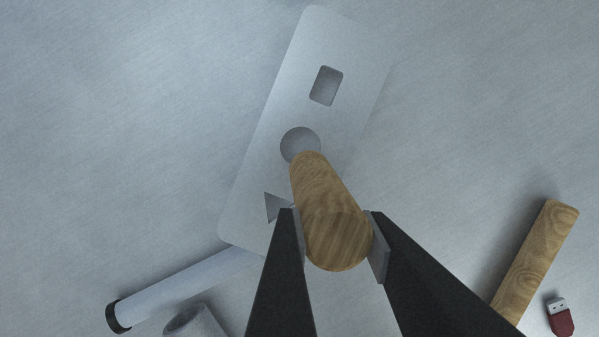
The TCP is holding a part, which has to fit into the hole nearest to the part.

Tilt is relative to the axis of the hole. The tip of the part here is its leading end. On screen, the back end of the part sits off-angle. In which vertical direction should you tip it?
Up

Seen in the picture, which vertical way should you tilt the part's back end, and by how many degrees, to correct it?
Up, 2°

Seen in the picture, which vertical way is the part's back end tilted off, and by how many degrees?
Down, 2°

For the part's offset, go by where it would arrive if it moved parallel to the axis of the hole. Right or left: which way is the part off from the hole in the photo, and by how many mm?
Right, 2.9 mm

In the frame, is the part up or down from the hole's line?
It's down from the line in the frame.
